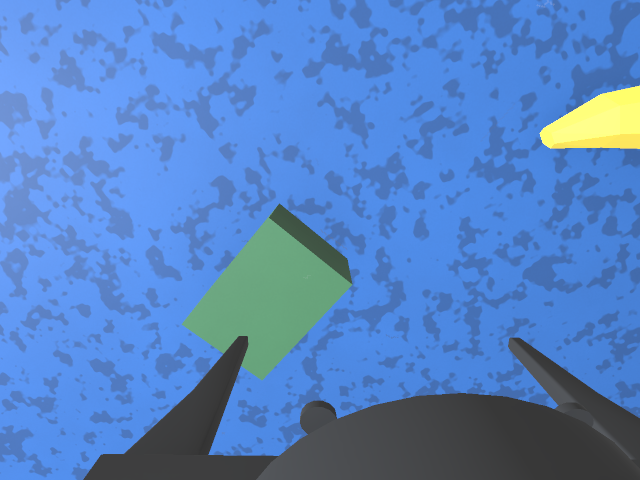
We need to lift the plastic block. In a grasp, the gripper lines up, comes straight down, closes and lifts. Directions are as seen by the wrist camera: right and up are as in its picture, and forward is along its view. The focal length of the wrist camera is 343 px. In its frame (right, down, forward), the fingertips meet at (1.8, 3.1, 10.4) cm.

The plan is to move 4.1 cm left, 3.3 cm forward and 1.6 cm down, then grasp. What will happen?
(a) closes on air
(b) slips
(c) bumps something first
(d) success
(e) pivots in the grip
a

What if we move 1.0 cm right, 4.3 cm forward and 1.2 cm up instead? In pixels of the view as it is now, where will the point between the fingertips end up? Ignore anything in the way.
(385, 282)

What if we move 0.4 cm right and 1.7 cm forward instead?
(381, 326)
